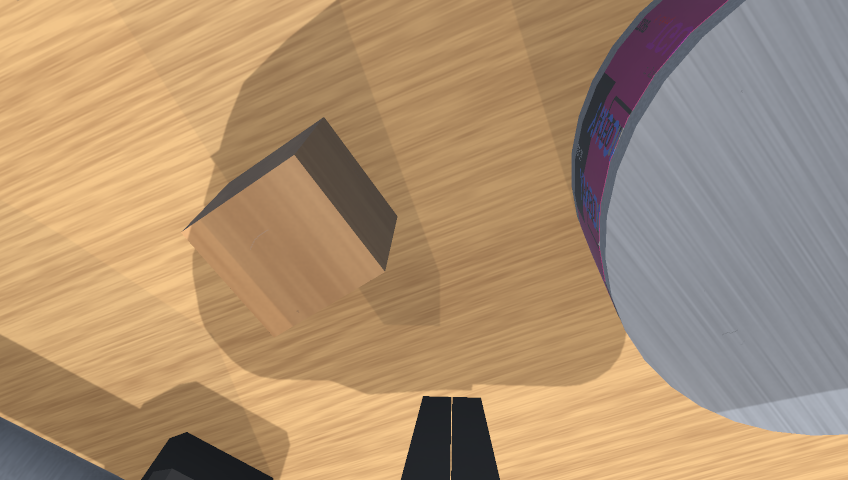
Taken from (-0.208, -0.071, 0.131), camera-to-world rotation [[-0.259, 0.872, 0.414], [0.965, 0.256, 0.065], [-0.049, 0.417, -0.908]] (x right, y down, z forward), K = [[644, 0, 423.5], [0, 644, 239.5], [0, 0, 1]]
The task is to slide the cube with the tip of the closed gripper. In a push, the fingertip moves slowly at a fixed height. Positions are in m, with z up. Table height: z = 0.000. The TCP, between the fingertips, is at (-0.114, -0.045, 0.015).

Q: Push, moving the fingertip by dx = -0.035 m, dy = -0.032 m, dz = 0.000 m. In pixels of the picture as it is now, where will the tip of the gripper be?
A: (347, 249)

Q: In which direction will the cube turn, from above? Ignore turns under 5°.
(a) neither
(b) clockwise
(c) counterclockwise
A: c

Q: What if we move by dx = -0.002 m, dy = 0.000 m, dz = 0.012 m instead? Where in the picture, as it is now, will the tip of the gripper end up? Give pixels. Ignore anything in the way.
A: (453, 448)
